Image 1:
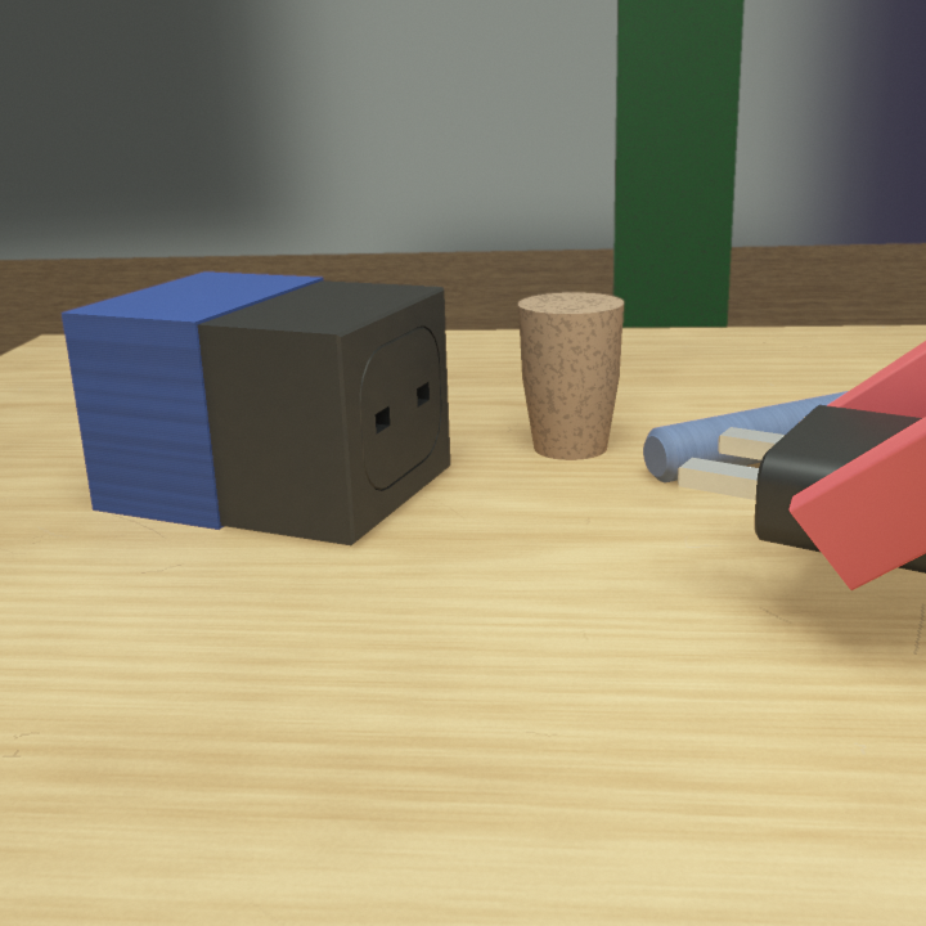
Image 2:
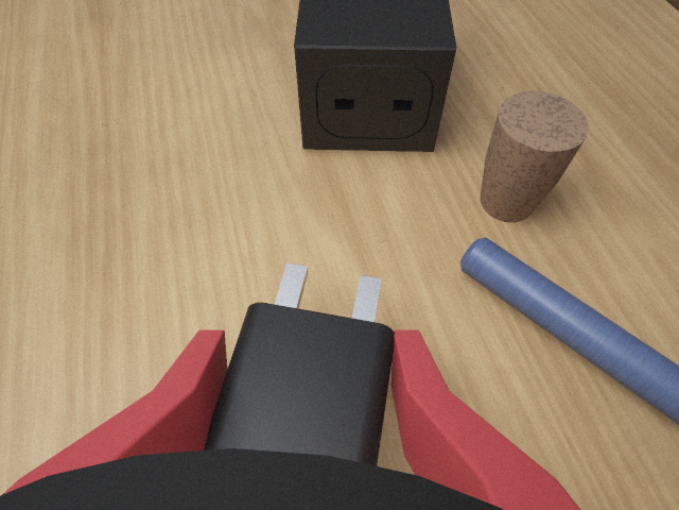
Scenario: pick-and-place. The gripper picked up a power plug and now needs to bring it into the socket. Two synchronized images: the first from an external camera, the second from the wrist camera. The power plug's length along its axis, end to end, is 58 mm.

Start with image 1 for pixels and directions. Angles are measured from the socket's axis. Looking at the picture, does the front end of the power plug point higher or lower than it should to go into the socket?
higher

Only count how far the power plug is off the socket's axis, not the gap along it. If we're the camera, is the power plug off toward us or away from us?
toward us

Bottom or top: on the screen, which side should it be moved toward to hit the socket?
top

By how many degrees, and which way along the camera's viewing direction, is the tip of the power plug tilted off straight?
9.0° away from the camera

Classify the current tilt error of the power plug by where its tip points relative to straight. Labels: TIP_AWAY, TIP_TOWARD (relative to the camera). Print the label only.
TIP_AWAY

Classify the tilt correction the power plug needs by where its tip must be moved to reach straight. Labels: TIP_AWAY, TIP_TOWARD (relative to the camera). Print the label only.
TIP_TOWARD
